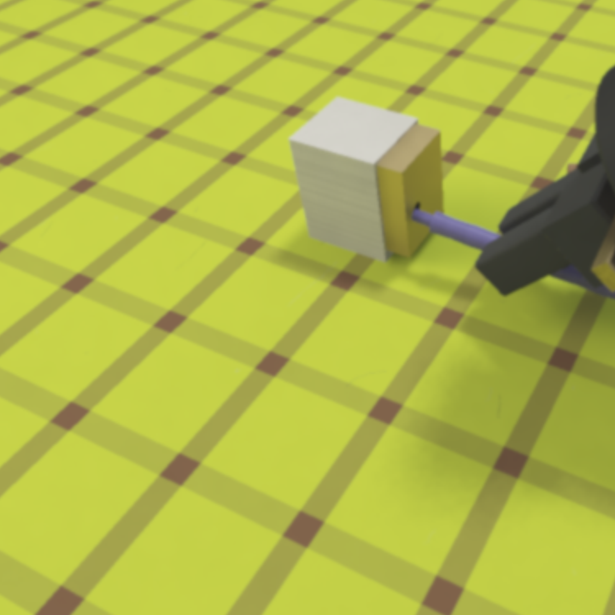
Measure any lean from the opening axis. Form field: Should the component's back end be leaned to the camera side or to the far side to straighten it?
The back end should be leaned 5° to the camera side.
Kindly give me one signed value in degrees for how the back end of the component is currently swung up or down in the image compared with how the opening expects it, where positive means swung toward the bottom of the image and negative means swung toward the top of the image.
+3°
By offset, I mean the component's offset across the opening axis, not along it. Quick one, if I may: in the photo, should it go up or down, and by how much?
Up, 2.6 mm
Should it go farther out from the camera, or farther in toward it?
Farther out from the camera, 2.5 mm.
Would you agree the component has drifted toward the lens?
Yes
